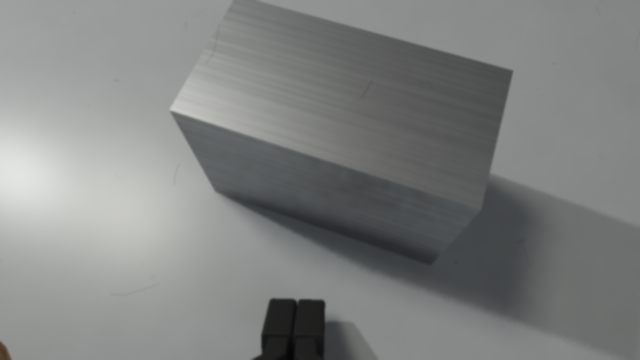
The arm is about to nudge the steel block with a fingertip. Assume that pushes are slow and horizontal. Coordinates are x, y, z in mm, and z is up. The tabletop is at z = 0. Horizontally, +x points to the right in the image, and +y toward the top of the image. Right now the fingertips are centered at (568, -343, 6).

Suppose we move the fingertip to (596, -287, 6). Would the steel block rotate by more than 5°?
Yes
